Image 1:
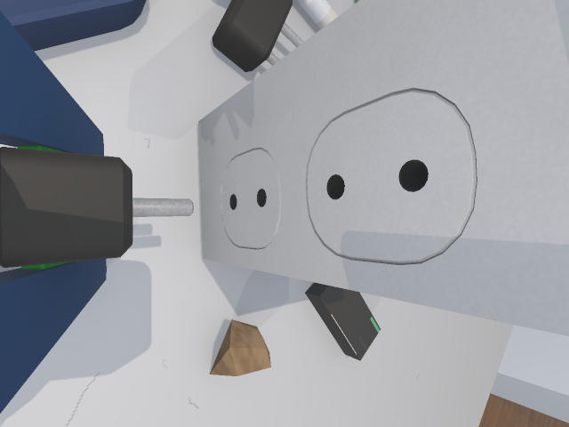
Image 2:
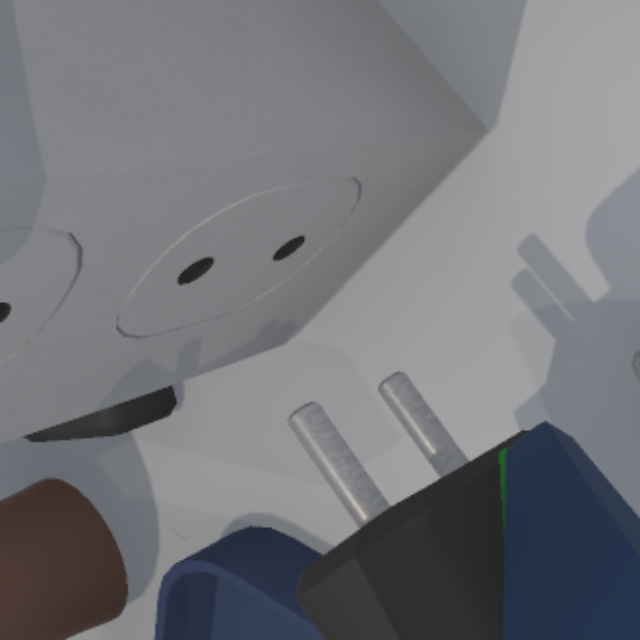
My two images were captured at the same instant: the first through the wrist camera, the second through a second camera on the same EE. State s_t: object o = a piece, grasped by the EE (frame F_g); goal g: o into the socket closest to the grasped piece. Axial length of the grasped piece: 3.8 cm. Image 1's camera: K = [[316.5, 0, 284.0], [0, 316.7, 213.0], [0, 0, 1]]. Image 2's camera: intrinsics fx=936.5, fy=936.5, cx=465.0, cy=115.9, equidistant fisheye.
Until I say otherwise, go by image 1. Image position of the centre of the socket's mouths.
x=246, y=200

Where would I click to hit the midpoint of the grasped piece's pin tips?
x=177, y=207

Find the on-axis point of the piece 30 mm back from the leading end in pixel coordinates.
x=43, y=207

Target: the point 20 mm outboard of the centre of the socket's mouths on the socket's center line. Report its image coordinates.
x=185, y=199

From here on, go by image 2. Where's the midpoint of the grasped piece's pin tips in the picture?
x=348, y=393

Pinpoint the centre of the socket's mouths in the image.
x=244, y=259

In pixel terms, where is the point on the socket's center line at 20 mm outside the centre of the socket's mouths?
x=332, y=379

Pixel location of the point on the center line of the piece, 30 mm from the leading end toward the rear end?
x=490, y=590

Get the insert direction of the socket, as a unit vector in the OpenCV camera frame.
[-0.62, -0.73, 0.30]

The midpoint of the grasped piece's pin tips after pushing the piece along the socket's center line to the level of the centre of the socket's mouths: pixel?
x=244, y=250

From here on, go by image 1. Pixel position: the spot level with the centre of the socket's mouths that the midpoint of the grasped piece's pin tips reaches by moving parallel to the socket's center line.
x=249, y=206

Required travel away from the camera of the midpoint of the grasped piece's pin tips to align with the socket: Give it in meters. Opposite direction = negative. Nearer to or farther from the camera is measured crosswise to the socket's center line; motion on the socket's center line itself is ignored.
0.0021

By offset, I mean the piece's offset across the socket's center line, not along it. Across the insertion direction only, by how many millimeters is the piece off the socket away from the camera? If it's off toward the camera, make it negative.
-2.1 mm

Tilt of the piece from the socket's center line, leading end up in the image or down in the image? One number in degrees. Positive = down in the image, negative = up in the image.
1

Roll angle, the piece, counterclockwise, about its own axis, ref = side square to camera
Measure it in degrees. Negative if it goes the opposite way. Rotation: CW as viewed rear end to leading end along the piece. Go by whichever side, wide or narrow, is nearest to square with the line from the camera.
0

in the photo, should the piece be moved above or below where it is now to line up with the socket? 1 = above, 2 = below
1

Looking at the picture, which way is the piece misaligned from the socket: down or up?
Down

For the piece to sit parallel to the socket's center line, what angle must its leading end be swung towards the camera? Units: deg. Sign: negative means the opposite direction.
3

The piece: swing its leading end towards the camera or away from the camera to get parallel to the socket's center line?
Towards

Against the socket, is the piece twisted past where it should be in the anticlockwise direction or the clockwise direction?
clockwise

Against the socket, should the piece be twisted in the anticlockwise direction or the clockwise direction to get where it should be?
anticlockwise
